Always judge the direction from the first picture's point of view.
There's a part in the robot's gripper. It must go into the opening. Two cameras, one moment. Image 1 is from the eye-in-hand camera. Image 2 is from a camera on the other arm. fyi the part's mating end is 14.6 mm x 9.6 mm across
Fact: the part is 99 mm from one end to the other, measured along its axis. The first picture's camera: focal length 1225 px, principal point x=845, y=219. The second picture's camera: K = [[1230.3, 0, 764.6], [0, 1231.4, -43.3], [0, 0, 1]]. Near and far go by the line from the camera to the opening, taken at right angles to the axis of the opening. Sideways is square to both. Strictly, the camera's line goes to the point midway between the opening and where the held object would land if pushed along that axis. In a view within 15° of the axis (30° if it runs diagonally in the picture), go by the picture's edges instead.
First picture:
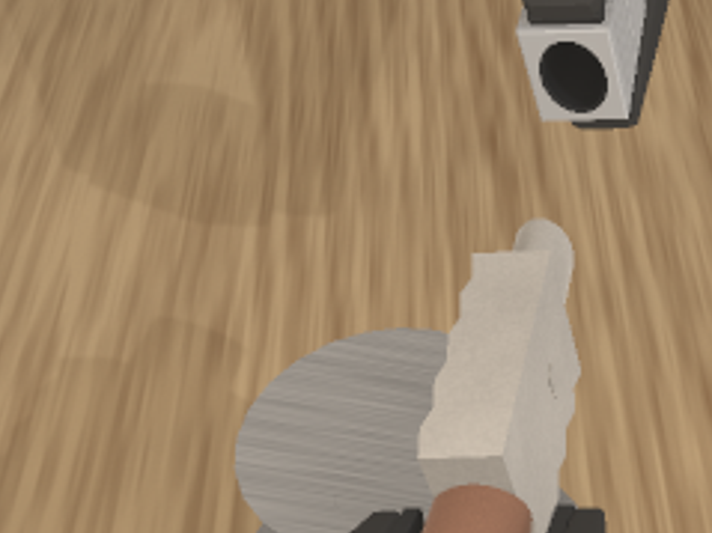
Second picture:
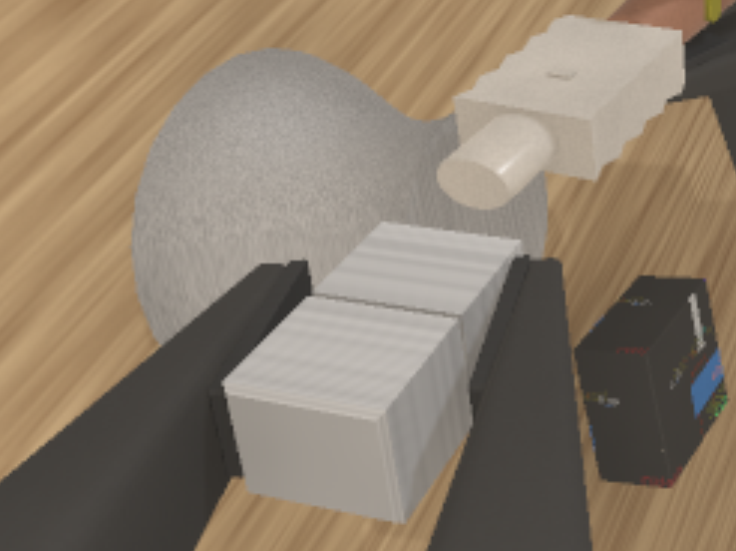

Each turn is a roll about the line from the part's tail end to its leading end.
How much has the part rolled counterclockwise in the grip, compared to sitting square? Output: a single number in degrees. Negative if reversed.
0
